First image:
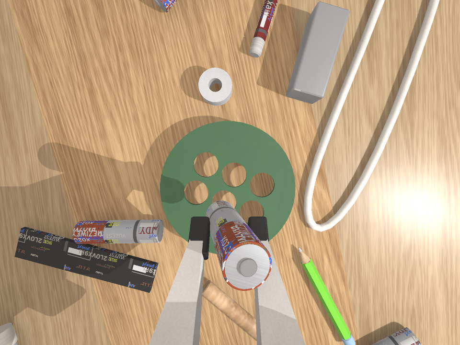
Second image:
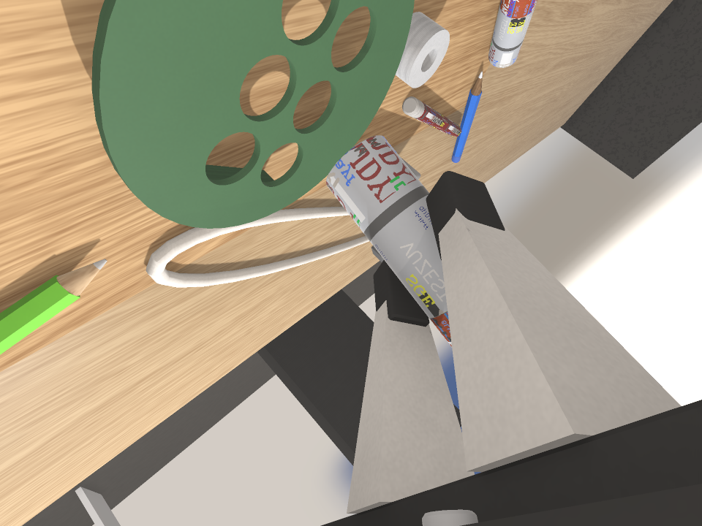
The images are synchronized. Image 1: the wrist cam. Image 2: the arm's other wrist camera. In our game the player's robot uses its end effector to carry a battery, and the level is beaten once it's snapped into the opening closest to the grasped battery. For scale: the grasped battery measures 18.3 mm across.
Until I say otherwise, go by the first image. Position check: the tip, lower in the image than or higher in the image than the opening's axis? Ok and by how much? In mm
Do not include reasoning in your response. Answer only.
0.0 mm

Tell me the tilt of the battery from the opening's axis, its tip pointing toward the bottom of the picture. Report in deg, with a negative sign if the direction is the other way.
-1

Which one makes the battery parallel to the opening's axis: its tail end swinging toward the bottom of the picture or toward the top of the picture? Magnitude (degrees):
1 deg up

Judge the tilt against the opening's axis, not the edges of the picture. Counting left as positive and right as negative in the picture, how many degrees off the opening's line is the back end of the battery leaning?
-11°

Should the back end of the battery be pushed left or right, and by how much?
Left, 11°

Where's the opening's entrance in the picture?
[223, 202]

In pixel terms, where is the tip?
[220, 214]

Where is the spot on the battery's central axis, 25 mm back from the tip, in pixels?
[227, 228]

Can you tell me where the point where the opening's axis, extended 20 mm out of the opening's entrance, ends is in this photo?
[223, 209]

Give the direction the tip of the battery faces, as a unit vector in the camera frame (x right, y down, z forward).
[-0.20, -0.09, 0.98]

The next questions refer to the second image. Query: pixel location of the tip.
[354, 161]

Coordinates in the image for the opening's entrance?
[269, 90]

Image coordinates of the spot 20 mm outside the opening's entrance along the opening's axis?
[318, 134]

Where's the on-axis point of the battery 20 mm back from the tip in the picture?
[404, 224]

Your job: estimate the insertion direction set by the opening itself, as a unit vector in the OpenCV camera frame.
[-0.69, -0.68, 0.24]

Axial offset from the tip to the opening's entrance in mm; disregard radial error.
33.0 mm

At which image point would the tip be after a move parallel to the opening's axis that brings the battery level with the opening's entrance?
[270, 86]

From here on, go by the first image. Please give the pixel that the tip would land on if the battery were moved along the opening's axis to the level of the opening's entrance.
[222, 202]

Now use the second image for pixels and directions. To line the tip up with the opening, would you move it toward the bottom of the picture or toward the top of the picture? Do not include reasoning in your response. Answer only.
down

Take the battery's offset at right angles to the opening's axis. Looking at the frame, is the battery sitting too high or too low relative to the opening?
Too high
